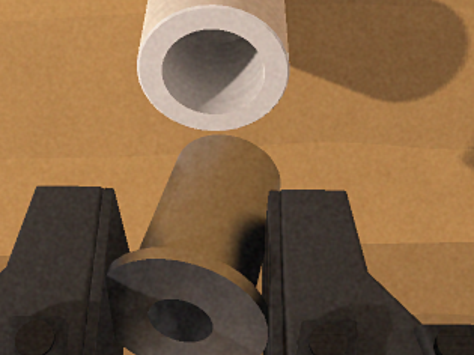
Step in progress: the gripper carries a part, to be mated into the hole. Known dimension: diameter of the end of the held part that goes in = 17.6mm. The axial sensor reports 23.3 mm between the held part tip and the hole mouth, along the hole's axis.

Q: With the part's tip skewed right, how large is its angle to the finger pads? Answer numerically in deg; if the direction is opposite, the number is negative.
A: 11
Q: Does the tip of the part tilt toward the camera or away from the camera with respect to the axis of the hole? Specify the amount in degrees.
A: Away, 3°
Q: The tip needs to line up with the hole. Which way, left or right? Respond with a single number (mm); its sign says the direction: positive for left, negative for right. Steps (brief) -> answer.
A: Tip at [227, 178], hole at [213, 73]
Gap along the axis ≈ 23.3 mm
Pushed straight in, it lands at [229, 91]
Its miss has a component of 16.8 px right
Scale that way ≈ 5.43 px/mm
Offset = 16.8 / 5.43 = 3.1 mm
Answer: 3.1
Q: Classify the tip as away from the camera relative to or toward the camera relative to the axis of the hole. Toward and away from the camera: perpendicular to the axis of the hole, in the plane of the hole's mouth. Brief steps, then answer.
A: Tip at [227, 178], hole at [213, 73]
Gap along the axis ≈ 23.3 mm
Pushed straight in, it lands at [229, 91]
Its miss has a component of 16.6 px away from the camera
Scale that way ≈ 4.42 px/mm
Offset = 16.6 / 4.42 = 3.8 mm
Answer: Away
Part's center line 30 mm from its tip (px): [180, 320]
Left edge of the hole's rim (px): [161, 71]
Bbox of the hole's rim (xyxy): [161, 29, 264, 114]
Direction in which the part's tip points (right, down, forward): [0.19, -0.65, 0.73]
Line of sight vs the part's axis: 42°
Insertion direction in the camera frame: [0.00, -0.71, 0.70]
